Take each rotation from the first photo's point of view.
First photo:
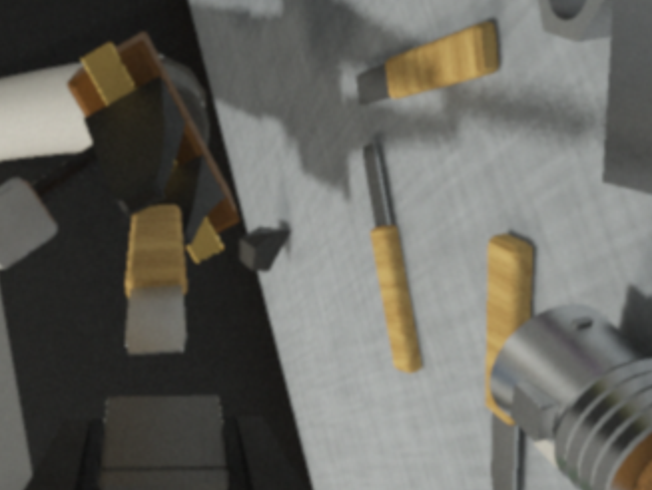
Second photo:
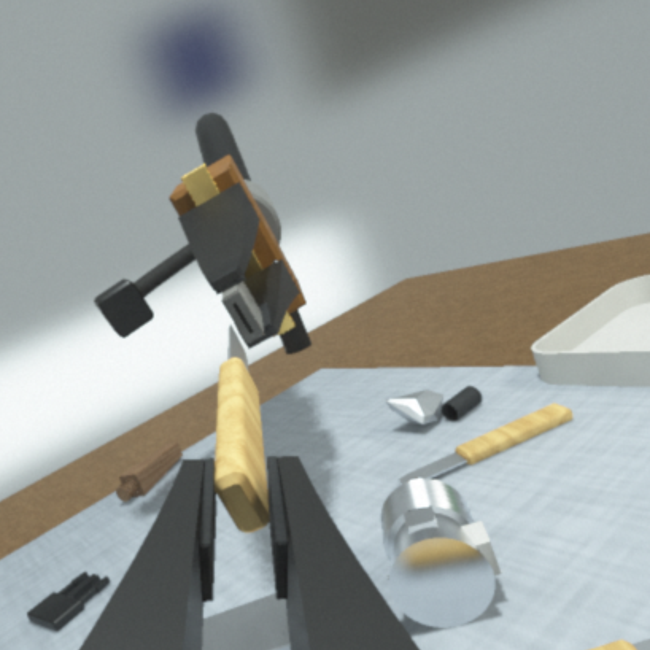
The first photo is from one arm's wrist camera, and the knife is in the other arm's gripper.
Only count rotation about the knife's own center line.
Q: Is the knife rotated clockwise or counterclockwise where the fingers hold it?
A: clockwise
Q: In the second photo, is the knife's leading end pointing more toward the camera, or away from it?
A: away
